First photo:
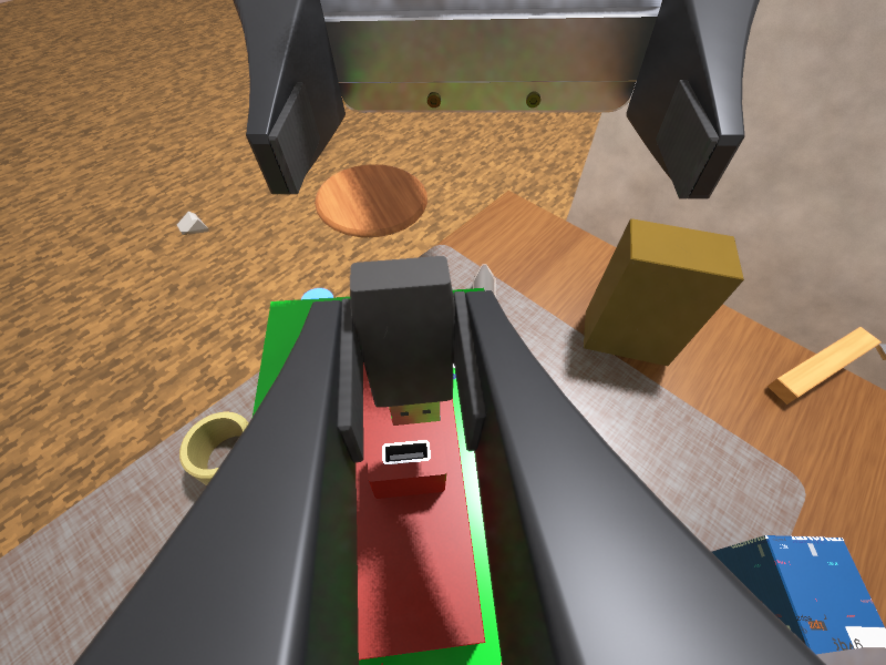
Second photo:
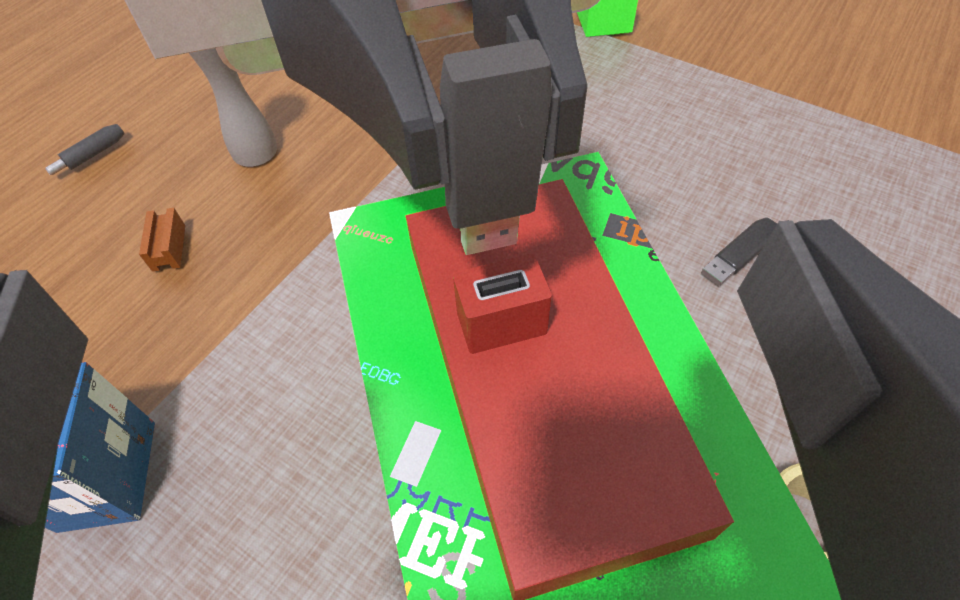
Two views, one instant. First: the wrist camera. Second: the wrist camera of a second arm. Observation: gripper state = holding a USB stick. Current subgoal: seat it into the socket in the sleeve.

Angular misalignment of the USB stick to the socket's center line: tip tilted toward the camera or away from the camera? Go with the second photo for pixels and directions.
Away

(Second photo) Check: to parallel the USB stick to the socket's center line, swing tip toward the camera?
Yes

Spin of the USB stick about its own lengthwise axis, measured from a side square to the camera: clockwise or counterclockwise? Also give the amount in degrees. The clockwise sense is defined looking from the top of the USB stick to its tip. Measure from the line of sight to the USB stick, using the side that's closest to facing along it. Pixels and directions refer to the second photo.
18° counterclockwise

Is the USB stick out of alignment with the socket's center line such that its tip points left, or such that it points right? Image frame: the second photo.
Left

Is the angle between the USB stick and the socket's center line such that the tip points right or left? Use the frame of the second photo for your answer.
Left

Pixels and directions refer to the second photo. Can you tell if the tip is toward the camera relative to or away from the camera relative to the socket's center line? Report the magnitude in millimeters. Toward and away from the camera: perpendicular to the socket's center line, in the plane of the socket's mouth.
2.6 mm toward

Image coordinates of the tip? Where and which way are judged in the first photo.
[416, 415]

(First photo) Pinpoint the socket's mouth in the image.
[406, 452]

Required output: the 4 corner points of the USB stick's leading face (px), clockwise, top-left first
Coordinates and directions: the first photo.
[392, 410], [438, 405], [440, 421], [392, 426]

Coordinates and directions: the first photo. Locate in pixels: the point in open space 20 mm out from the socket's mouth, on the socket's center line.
[403, 423]

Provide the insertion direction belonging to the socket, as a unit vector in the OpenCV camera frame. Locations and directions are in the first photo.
[-0.03, 0.58, 0.81]

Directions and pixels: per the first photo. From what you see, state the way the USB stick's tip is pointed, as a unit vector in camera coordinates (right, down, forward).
[0.01, 0.63, 0.78]

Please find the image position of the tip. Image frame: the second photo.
[488, 242]

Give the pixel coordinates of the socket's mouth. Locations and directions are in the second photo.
[501, 284]

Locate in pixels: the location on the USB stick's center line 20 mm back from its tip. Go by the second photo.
[491, 182]

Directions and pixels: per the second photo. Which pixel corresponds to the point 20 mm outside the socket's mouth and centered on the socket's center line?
[501, 234]

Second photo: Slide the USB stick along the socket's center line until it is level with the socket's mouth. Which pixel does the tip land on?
[490, 293]

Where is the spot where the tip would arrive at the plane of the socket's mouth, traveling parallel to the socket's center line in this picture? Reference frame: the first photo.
[417, 445]
